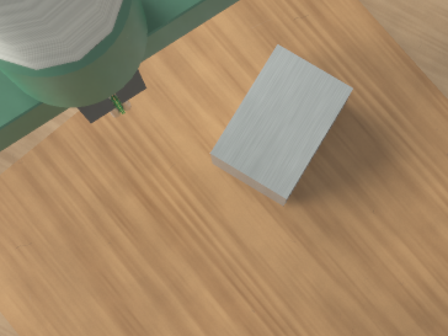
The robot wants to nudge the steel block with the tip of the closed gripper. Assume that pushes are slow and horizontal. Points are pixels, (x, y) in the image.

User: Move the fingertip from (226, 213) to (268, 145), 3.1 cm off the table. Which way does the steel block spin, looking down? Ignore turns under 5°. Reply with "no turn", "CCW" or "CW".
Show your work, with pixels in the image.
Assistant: In the image, it goes mostly up.
The center of mass is at (280, 127).
The push's line passes through the center of mass.
Pushing up, through the center of mass, slides it with almost no turn.
Answer: no turn
